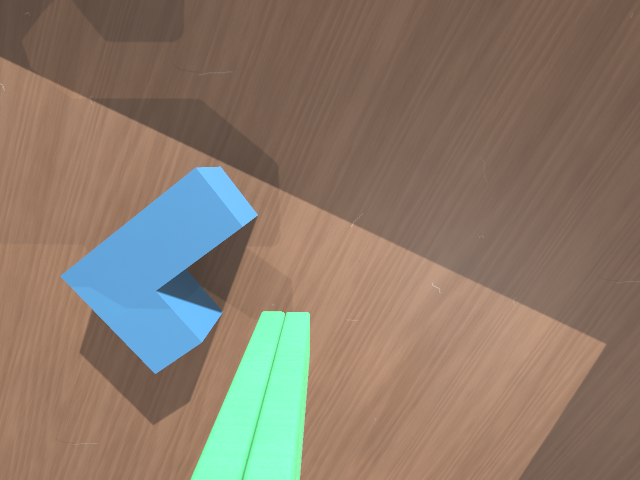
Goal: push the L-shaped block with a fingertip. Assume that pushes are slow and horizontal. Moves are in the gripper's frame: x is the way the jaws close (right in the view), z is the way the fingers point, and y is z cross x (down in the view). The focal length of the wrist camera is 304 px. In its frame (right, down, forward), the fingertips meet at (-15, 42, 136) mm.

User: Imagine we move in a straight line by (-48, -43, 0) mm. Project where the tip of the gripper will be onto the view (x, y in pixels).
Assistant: (169, 238)

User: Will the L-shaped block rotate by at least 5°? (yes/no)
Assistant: yes

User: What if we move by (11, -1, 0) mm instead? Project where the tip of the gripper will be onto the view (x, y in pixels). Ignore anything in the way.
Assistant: (310, 330)

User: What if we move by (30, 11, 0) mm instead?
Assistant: (352, 355)

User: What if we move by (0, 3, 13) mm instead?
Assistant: (289, 323)

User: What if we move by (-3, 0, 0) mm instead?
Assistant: (279, 333)
